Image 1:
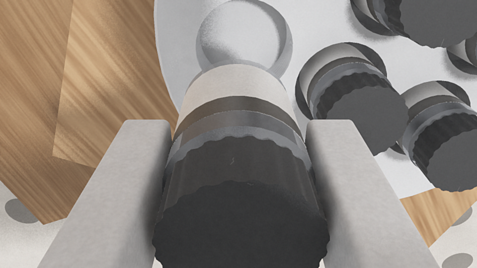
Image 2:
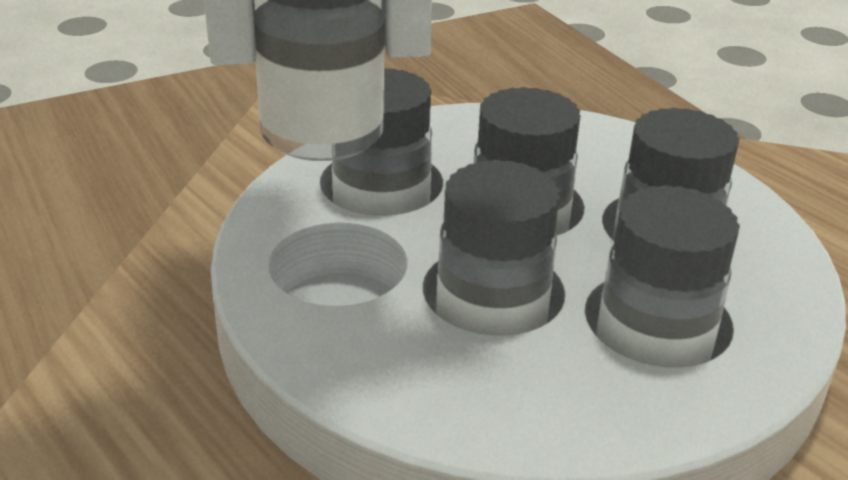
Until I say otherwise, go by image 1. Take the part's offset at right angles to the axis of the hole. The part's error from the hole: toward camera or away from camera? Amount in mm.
Away from camera, 4 mm.

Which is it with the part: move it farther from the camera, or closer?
Move it closer to the camera, 4 mm.

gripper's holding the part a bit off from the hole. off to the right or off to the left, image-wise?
to the left

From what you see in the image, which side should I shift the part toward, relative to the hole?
The right

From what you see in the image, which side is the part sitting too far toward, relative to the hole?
The left
